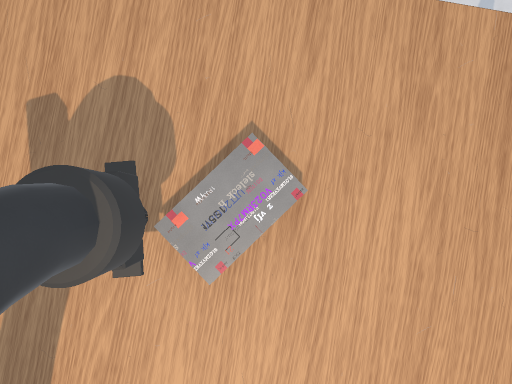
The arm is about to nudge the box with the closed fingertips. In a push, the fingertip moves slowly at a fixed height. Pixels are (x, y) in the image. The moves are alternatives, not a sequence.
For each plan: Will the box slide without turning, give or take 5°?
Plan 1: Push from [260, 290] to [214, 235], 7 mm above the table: No.
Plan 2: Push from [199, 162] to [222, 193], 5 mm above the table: Yes.
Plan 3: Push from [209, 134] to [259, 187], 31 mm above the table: No.
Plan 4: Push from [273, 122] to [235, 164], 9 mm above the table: No.
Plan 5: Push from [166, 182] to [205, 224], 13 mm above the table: No.
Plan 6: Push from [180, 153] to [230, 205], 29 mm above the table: Yes.
